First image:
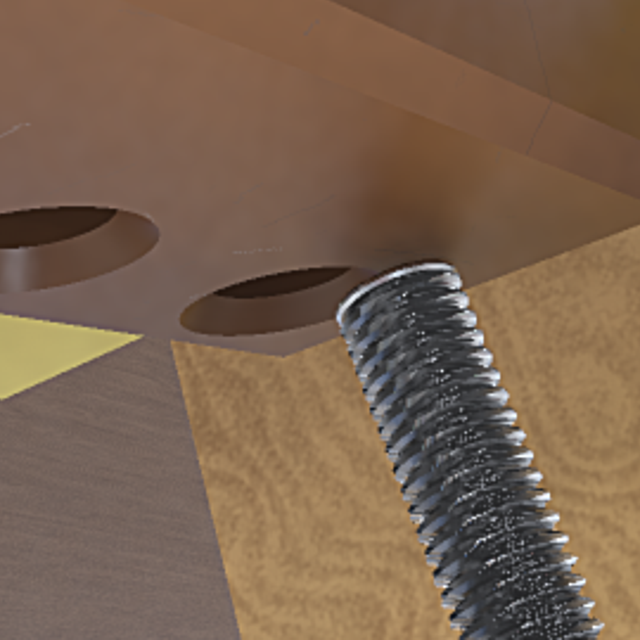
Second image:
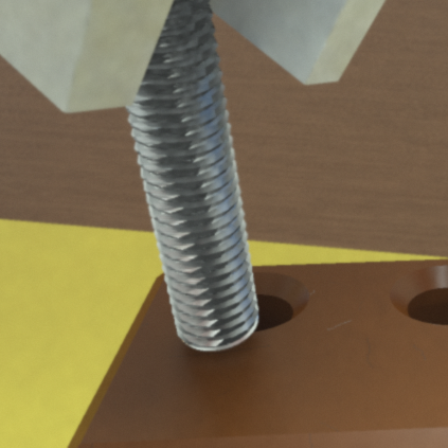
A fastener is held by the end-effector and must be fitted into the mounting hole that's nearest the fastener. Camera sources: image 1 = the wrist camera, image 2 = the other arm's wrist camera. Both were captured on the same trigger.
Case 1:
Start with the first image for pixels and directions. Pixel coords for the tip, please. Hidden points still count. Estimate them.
(395, 290)

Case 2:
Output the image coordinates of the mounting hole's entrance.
(286, 302)

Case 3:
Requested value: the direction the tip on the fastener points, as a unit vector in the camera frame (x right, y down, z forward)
[-0.39, -0.81, 0.44]

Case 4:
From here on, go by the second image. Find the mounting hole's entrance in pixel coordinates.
(248, 300)

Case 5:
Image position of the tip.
(219, 325)

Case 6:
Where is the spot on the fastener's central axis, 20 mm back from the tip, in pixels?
(185, 151)

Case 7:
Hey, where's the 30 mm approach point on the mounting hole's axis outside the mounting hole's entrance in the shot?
(218, 17)

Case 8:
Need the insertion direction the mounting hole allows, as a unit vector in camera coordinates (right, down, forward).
[0.01, 0.93, 0.37]

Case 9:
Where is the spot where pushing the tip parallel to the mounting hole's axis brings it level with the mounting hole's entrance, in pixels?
(220, 335)

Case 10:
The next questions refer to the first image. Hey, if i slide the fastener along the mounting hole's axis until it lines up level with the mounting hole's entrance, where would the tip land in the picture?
(391, 272)

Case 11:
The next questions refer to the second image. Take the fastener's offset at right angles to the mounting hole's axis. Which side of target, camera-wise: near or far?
Near.

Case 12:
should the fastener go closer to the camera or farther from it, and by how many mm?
farther from the camera, 6.0 mm

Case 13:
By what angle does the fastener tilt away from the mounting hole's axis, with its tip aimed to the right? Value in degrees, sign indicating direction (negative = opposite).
2

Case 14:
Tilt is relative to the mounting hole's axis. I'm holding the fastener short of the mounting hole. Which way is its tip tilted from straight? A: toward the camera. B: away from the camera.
B

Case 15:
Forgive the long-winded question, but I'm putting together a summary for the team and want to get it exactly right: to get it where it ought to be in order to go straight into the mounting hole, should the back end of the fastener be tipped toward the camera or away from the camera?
Away

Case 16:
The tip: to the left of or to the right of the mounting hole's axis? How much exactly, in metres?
left, 0.0032 m
